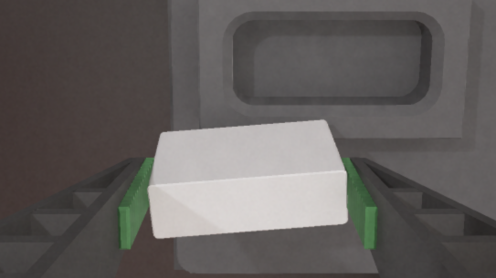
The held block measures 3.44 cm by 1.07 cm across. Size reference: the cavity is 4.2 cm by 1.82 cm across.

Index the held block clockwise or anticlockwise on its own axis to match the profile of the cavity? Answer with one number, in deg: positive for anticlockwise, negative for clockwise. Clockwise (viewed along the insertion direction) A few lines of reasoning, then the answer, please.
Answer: Across its leading end, its midline runs from (162, 155) to (327, 142)
Matched to the cavity, that would run from (162, 149) to (327, 148)
So it's rolled about 4° anticlockwise
Final answer: -4

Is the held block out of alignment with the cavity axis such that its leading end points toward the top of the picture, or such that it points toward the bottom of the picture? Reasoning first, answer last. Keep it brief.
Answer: Leading end at (245, 149)
20 mm back along its center line: (248, 197)
If it were straight, that would be at (245, 183)
The difference has a component of 14.7 px toward the bottom of the picture
At about 5.32 px/mm, that's 14.7 / 5.32 = 2.8 mm
Its back end leans asin(2.8 / 20) = 8° that way, so its leading end points toward the top of the picture
Final answer: Up

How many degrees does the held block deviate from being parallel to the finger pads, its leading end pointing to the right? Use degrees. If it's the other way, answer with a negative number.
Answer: -2

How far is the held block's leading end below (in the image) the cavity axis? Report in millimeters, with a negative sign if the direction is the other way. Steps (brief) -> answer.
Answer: Leading end at (245, 149), cavity at (333, 64)
Gap along the axis ≈ 3.2 mm
Pushed straight in, it lands at (245, 144)
Its miss has a component of 79.5 px toward the bottom of the picture
Scale that way ≈ 4.61 px/mm
Offset = 79.5 / 4.61 = 17.2 mm
Final answer: 17.2

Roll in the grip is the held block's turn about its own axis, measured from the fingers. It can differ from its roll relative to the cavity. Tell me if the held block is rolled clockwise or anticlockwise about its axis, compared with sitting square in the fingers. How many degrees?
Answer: Anticlockwise, 4 deg
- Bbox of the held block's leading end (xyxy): [159, 119, 328, 178]
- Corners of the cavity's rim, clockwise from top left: (232, 21), (436, 21), (431, 107), (232, 107)
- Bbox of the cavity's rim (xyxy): [232, 21, 436, 107]
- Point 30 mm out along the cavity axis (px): (359, 96)
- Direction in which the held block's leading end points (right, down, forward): [-0.03, -0.33, 0.94]
